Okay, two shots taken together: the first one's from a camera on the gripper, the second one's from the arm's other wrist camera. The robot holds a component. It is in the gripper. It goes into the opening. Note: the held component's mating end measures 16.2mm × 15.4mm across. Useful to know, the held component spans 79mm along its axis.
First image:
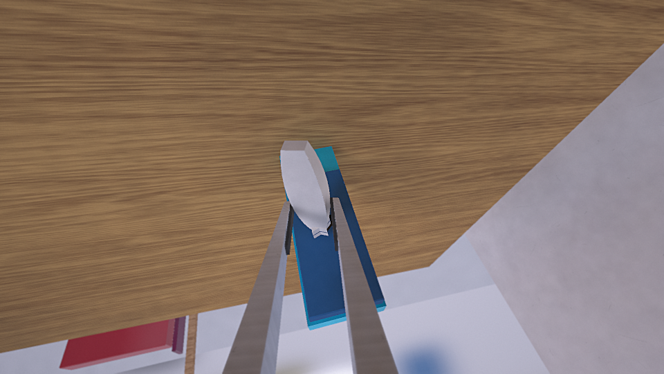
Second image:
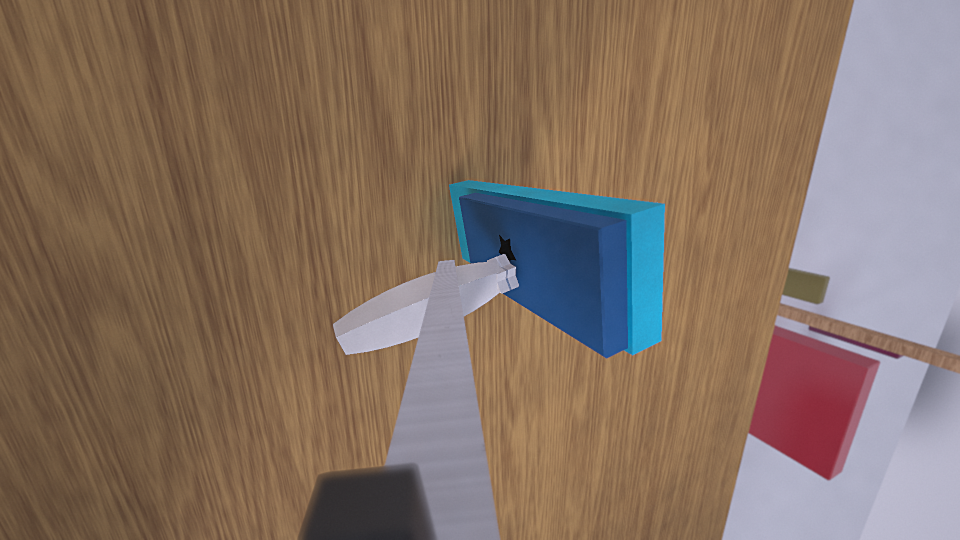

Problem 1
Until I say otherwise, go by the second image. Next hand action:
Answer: Tilt the component's back end 3 degrees toward the top of the picture and 6 degrees to the near side, pivoting on its tip. Twist it 23 degrees counterclockwise, as seen from its back end. Shift the component 9.6 mm toward the top of the picture and 3.5 mm to the far side. Then guide it straight in.
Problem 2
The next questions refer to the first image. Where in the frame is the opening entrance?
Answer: [328, 220]
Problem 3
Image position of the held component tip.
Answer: [320, 229]
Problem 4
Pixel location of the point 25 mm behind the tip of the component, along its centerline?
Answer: [314, 209]
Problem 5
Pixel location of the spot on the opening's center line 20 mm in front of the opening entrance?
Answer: [327, 206]
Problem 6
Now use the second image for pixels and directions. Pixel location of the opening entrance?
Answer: [506, 250]
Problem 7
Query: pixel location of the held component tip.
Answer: [510, 271]
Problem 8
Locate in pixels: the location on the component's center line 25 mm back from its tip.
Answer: [460, 291]
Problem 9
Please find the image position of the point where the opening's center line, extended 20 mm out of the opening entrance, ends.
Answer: [468, 262]
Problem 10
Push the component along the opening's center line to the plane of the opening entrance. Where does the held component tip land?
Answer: [515, 269]
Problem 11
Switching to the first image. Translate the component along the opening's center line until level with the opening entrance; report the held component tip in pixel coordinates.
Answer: [320, 231]
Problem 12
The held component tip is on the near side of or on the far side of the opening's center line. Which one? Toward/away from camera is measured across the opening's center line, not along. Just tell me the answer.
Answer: near side
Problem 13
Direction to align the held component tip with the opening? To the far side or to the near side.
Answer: far side
